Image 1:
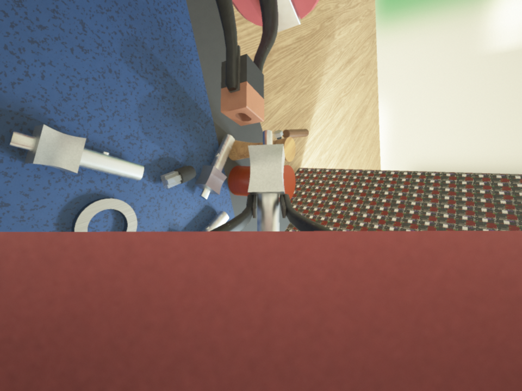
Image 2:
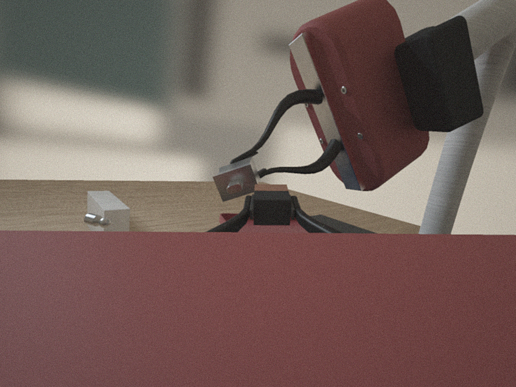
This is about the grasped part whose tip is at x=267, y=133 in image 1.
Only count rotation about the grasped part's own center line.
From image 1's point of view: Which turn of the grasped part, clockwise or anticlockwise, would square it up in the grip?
clockwise

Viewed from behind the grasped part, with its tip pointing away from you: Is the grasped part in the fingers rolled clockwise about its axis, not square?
no

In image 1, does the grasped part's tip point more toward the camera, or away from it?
away

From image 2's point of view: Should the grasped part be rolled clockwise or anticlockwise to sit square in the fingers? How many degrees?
anticlockwise, 7 degrees
